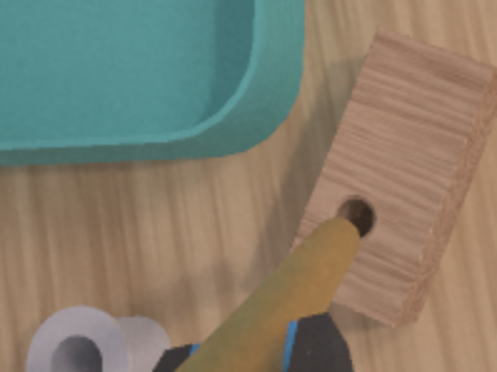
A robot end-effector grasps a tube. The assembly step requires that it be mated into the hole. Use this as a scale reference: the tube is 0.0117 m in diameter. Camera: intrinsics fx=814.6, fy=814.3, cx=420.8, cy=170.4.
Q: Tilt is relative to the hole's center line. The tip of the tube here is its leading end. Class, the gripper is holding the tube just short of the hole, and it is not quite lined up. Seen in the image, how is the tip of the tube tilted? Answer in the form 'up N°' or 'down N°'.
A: up 10°
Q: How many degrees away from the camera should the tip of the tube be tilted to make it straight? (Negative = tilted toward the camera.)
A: -14°
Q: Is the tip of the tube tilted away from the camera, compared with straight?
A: Yes
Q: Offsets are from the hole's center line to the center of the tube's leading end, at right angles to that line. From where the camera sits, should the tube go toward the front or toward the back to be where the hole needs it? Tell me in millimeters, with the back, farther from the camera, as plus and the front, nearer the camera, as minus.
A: +11 mm
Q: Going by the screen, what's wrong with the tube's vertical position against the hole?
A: It's low
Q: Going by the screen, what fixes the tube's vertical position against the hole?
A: Bring it higher
